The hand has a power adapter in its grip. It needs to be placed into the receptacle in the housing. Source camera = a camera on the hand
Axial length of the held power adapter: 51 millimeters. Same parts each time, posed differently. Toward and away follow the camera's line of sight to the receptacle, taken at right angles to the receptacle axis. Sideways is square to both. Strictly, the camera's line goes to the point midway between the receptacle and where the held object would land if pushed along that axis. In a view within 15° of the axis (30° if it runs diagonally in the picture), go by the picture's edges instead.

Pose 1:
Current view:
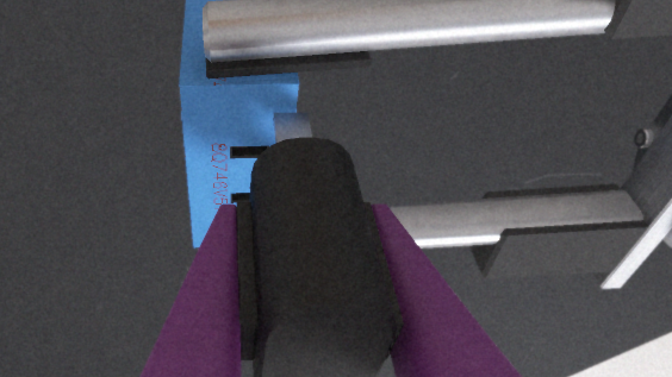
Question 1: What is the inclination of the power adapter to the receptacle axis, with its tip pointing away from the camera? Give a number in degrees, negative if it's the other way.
1.6

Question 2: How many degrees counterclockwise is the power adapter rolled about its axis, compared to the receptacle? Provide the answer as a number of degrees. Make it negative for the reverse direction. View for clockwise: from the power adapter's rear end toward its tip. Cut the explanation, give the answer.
-1.3

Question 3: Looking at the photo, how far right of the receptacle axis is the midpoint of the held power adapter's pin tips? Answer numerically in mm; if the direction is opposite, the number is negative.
8.2
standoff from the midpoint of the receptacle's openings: 1.3 mm

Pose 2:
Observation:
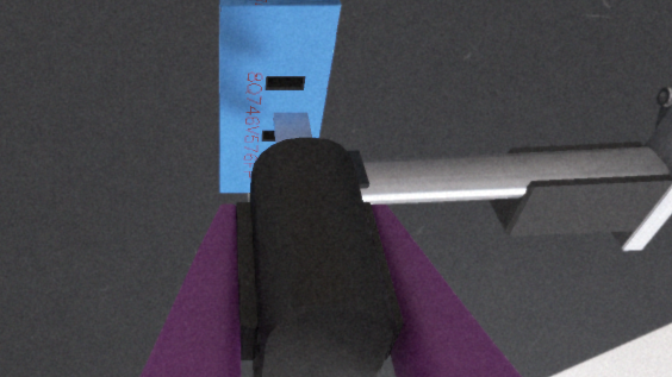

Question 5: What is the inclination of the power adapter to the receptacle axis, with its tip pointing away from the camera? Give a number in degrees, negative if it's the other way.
0.0

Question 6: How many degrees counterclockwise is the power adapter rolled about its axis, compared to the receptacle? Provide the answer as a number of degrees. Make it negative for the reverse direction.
0.0

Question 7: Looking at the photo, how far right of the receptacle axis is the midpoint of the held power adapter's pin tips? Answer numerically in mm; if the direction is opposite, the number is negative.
0.0

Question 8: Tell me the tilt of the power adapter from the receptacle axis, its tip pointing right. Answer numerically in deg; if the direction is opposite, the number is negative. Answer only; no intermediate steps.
0.0
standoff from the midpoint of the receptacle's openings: 11.1 mm

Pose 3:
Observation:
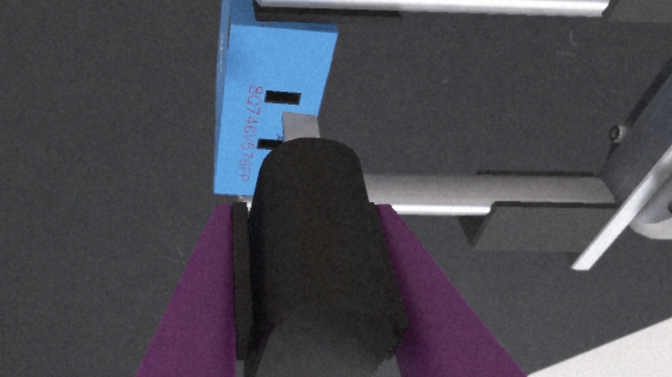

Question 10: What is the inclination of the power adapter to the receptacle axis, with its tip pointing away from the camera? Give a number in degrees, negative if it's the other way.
0.3

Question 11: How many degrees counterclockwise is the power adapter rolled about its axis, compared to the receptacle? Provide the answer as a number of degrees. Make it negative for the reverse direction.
-2.3

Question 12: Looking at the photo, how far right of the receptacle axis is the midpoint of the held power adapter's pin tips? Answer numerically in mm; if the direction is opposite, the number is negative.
2.2

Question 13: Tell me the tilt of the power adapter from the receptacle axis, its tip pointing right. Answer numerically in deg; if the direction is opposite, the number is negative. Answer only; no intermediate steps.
1.2
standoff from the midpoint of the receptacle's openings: 18.2 mm

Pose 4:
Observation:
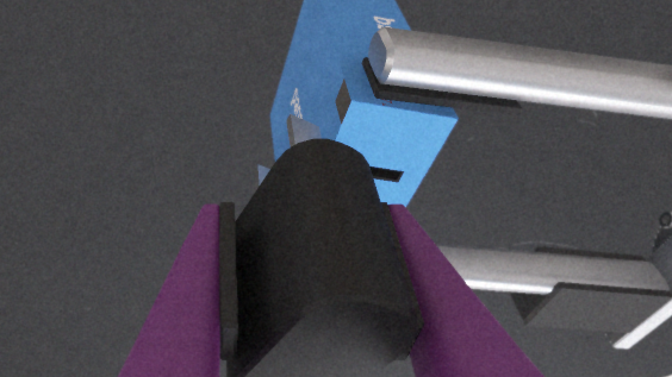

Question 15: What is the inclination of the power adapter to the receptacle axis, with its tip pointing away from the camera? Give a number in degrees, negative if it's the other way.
1.5

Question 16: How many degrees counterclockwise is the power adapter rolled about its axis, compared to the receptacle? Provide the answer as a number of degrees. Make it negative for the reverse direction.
-15.0

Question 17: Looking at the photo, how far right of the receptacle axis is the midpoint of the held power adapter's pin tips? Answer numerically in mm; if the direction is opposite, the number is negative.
-15.0
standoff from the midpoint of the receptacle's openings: 1.9 mm

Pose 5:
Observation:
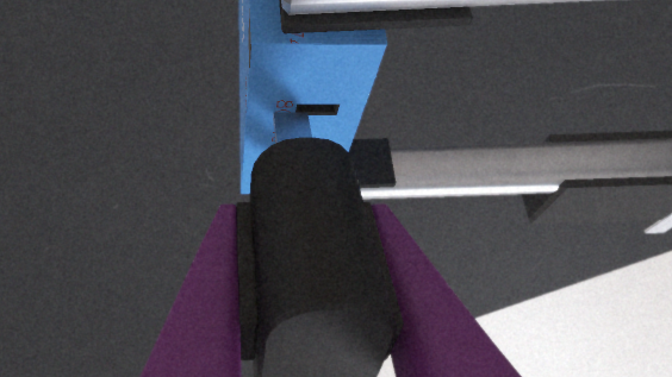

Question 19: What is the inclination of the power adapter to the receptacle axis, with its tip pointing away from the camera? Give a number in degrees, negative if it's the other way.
15.8

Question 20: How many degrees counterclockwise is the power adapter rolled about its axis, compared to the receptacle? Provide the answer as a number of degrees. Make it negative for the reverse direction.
0.0

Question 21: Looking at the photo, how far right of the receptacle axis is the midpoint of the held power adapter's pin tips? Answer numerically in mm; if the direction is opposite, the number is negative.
-5.0

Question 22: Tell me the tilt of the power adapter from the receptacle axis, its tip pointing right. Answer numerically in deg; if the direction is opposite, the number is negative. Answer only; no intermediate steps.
-3.4
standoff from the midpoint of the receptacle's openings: 2.1 mm

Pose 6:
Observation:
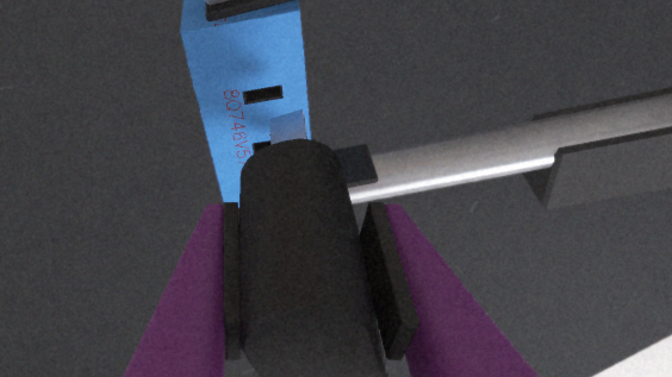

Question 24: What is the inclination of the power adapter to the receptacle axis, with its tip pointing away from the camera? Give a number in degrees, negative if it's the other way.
0.0

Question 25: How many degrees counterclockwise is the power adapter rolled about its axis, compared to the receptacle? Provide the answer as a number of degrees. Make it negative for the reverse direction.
10.0

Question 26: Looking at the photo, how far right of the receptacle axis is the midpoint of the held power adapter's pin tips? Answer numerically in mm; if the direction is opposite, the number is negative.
5.1

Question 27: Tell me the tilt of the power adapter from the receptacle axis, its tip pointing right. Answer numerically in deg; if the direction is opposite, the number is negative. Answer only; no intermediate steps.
1.7
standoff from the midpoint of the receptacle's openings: 8.5 mm

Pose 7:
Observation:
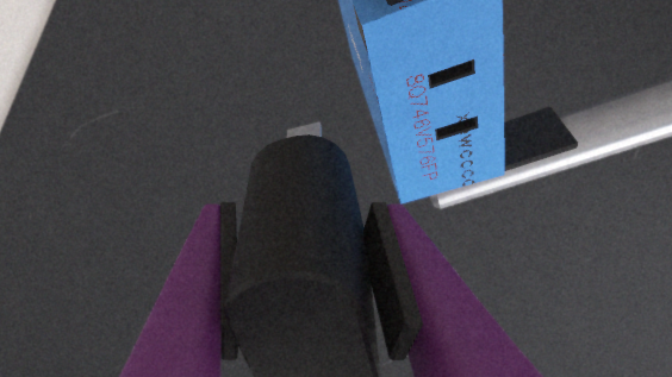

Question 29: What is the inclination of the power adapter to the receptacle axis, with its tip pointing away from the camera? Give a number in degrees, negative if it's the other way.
10.8

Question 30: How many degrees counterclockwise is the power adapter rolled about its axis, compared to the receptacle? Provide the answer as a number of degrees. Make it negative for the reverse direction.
-2.5

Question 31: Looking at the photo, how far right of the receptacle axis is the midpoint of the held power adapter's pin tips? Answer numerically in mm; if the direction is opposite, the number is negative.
-27.4

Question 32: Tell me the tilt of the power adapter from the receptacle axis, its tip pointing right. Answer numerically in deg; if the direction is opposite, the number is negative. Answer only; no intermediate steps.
4.1
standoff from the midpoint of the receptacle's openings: 2.6 mm

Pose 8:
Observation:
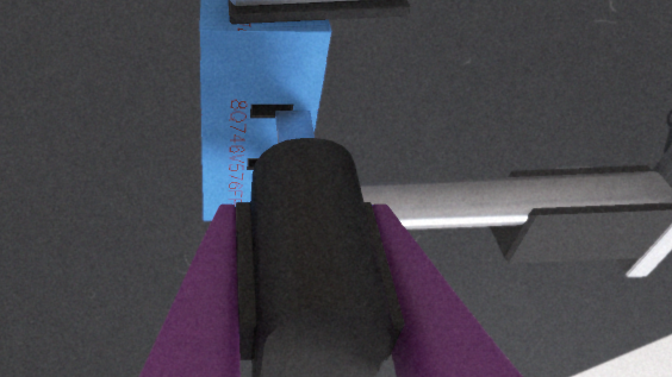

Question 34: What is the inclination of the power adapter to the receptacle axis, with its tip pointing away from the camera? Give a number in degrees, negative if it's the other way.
0.4

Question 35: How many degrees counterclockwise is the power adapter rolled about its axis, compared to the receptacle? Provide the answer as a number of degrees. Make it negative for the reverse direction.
0.4

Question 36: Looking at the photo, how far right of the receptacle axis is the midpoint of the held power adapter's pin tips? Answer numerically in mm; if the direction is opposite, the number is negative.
3.9

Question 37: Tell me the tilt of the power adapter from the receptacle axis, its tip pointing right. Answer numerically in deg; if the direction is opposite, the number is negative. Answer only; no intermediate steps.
0.6
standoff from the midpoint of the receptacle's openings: 0.2 mm
